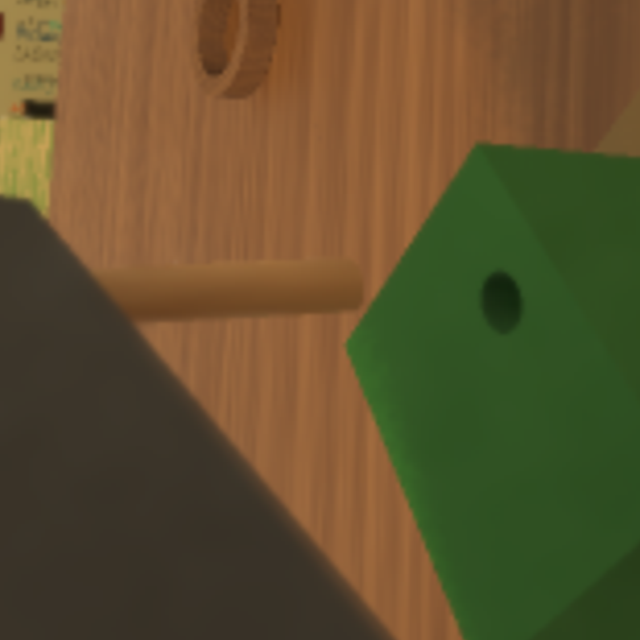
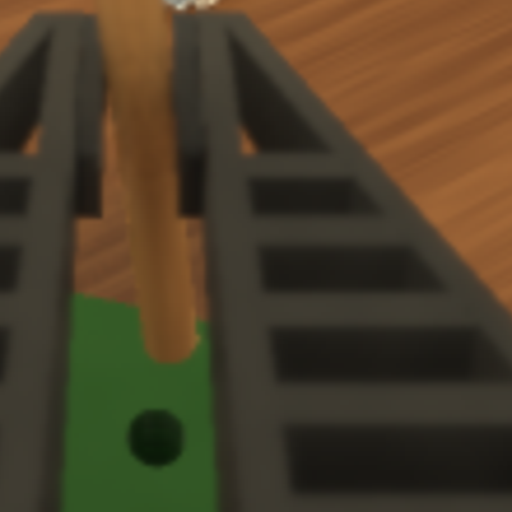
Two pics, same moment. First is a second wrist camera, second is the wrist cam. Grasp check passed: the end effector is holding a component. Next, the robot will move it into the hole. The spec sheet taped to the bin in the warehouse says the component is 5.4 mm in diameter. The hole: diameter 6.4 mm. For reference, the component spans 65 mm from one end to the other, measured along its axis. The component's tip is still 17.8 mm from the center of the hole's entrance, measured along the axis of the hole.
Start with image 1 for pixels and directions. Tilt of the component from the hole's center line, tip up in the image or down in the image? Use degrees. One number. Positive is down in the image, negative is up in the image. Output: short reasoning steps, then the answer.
Tip at (349, 284)
20 mm back along its center line: (160, 294)
If it were straight, that would be at (160, 272)
The difference has a component of 21.3 px down in the image
At about 10.61 px/mm, that's 21.3 / 10.61 = 2.0 mm
Its rear end leans asin(2.0 / 20) = 6° that way, so its tip points up in the image
Answer: -6
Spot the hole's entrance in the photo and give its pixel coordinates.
(501, 302)
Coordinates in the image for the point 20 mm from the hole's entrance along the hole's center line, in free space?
(323, 291)
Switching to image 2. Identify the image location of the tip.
(170, 338)
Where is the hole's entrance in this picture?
(156, 437)
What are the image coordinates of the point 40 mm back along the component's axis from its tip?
(137, 63)
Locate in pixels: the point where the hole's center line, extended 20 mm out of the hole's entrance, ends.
(157, 321)
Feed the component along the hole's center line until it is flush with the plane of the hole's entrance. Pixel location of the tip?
(168, 440)
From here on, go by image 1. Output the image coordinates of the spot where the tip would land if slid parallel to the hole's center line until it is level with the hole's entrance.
(507, 294)
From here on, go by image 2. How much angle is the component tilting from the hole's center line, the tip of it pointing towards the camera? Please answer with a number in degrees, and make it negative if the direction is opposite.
-4
